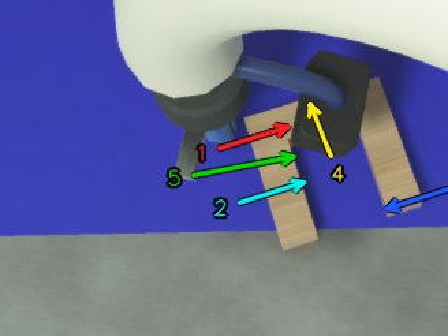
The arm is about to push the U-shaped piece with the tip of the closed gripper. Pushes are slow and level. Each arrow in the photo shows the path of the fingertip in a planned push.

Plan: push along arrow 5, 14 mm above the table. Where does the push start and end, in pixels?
From [193, 175] to [293, 156]

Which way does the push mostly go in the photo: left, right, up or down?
right

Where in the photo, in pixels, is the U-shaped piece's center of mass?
[328, 152]

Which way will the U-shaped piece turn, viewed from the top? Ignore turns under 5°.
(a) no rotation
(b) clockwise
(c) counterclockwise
a
